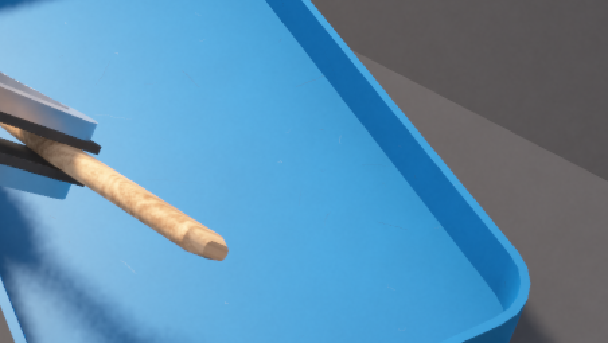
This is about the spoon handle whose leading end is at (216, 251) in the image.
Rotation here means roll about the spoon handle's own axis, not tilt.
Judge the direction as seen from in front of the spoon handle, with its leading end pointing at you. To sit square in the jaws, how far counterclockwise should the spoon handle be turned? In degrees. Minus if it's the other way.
+5

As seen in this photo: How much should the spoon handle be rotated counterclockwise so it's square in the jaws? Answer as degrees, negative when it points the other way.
+5
